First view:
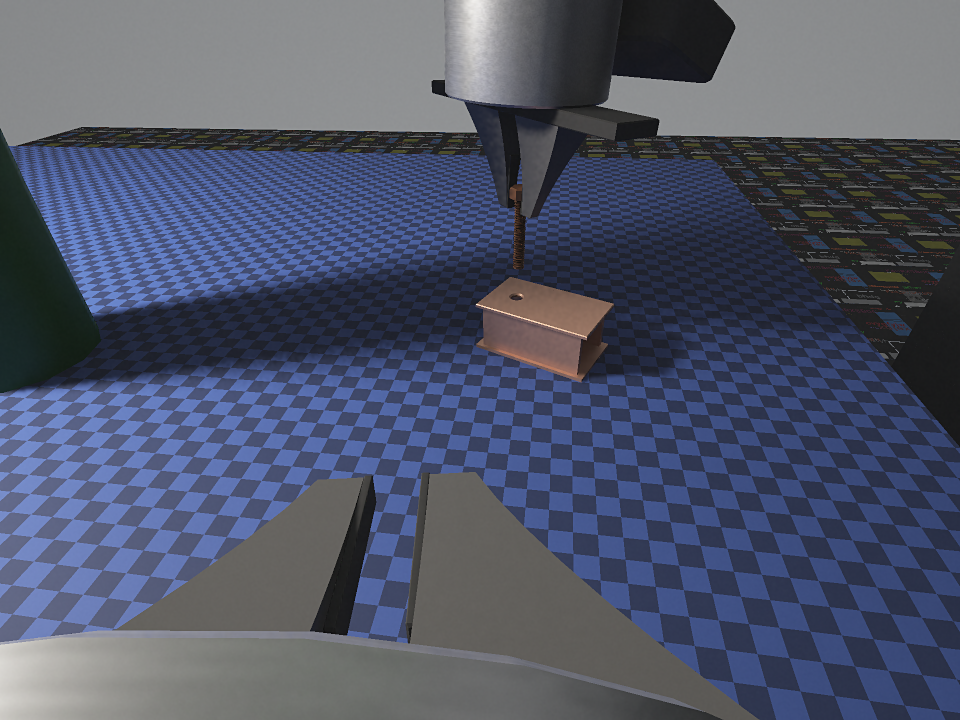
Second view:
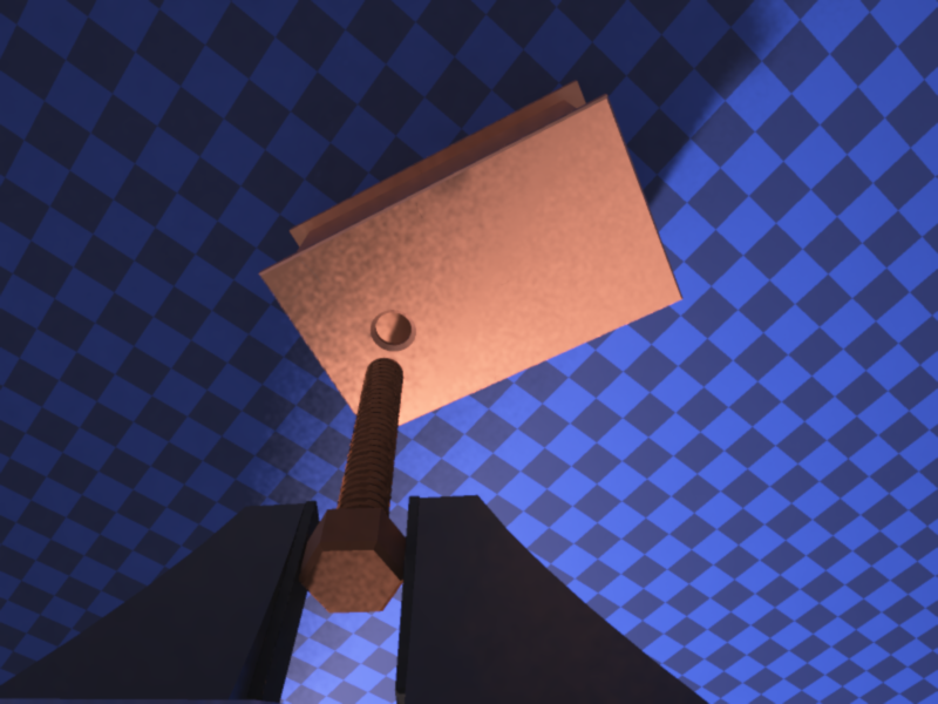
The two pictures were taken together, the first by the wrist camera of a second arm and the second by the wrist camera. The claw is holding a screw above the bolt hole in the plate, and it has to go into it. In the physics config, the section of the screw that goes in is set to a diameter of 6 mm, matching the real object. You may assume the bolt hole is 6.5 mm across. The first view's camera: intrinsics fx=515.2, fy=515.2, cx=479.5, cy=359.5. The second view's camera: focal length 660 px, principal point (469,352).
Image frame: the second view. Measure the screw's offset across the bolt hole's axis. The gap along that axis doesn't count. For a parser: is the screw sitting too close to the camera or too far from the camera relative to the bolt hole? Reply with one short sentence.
It is too close to the camera.

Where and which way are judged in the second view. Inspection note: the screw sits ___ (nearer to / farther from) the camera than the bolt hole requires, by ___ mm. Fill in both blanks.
Nearer to, 0.7 mm

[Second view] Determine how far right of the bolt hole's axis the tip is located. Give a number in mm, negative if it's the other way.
-0.3
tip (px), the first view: (518,267)
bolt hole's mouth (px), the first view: (516,296)
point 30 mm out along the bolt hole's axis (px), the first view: (518,245)
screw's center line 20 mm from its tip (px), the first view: (519,231)
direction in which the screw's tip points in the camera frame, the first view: [0.01, 0.81, 0.58]
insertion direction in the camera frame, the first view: [0.01, 0.81, 0.58]
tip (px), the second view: (384,373)
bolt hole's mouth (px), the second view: (393,331)
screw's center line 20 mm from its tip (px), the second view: (372,448)
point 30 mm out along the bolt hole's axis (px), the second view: (379,423)
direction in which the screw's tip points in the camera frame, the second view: [-0.04, -0.45, 0.89]
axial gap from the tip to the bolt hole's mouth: 17.2 mm
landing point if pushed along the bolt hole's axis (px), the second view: (392,327)
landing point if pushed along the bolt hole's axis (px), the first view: (517,296)

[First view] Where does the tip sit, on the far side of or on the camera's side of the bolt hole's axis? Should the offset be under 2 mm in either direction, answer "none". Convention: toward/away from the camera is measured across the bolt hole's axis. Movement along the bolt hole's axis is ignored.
none
